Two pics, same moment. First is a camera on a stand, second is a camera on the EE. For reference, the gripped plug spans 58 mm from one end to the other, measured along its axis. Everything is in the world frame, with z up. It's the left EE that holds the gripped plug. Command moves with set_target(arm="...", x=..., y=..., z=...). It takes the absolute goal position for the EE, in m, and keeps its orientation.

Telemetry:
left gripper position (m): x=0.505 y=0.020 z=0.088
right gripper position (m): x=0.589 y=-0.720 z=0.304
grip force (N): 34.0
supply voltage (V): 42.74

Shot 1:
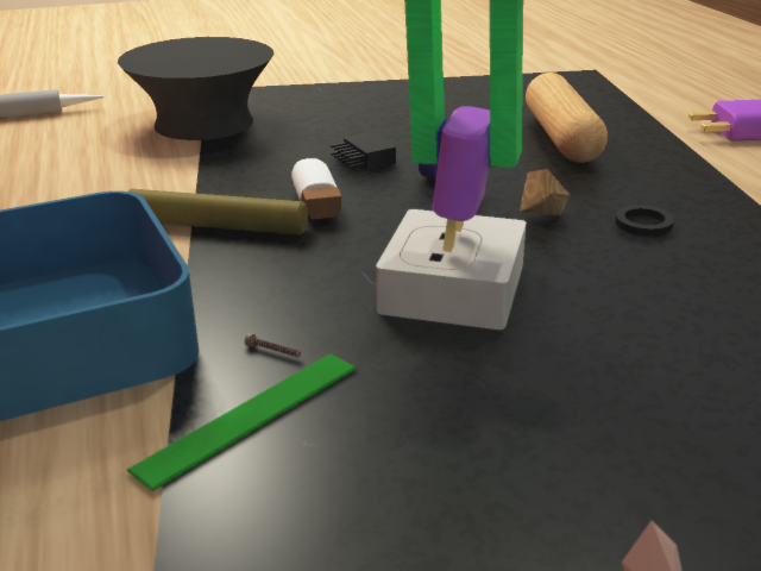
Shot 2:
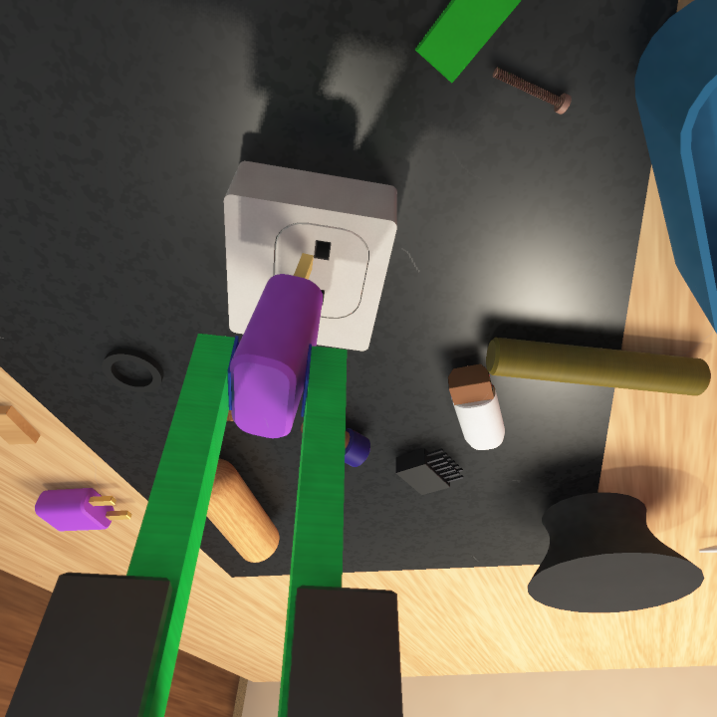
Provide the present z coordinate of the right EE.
0.304 m

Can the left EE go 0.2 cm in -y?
set_target(arm="left", x=0.505, y=0.018, z=0.088)
